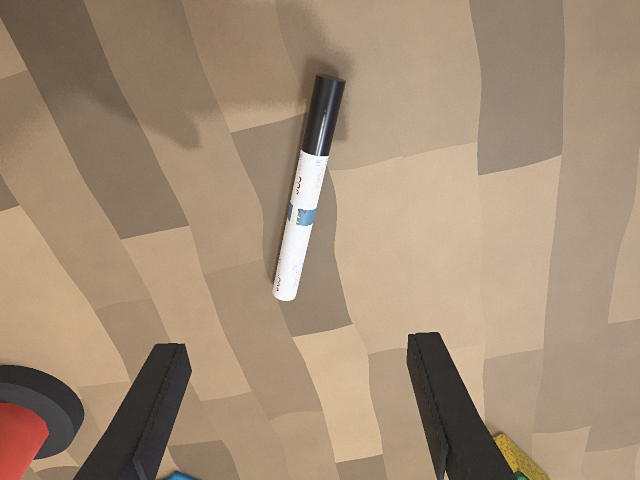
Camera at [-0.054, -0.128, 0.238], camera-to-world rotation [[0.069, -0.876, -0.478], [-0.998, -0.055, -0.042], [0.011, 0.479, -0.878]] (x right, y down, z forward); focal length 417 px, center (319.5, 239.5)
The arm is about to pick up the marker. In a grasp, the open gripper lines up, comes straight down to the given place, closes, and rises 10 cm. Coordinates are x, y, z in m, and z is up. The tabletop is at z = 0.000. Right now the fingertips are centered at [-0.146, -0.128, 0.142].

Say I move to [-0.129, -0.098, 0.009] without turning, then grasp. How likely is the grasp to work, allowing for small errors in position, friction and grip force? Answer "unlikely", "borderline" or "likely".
unlikely

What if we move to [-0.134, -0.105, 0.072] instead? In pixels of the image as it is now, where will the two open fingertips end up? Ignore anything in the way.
[174, 217] and [326, 210]

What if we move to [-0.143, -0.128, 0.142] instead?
[188, 349] and [408, 340]

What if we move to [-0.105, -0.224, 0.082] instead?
[463, 182] and [633, 174]
